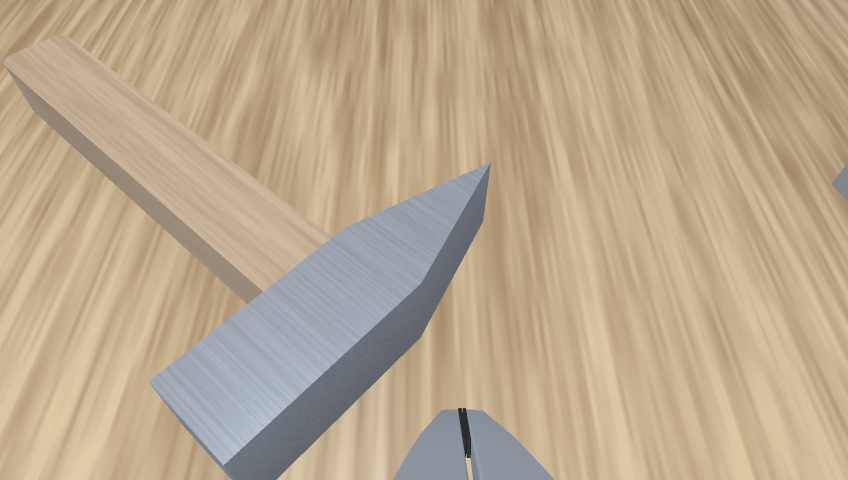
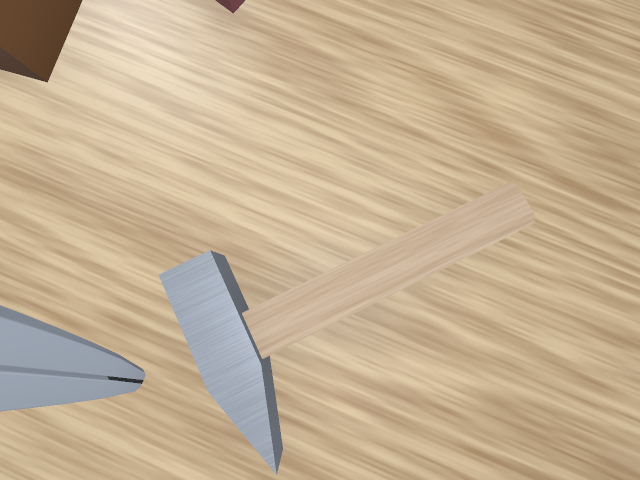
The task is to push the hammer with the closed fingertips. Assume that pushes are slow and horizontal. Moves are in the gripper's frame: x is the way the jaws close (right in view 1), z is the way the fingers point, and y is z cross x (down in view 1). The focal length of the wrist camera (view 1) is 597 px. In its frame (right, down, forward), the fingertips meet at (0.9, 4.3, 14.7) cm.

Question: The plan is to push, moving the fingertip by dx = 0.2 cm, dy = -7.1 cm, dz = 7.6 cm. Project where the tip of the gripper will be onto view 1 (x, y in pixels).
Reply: (460, 134)

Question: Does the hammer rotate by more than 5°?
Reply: Yes

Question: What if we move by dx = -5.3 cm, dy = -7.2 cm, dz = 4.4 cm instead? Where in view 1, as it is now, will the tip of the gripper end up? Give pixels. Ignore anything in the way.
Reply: (285, 124)

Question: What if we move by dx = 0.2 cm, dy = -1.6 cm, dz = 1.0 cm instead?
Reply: (468, 340)

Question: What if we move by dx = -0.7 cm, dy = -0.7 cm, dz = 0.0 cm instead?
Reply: (433, 389)

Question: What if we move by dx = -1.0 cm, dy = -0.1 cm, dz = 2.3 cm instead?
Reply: (423, 376)

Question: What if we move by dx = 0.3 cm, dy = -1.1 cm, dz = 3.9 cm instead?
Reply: (464, 328)

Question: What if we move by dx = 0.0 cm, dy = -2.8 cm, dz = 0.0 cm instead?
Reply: (464, 306)
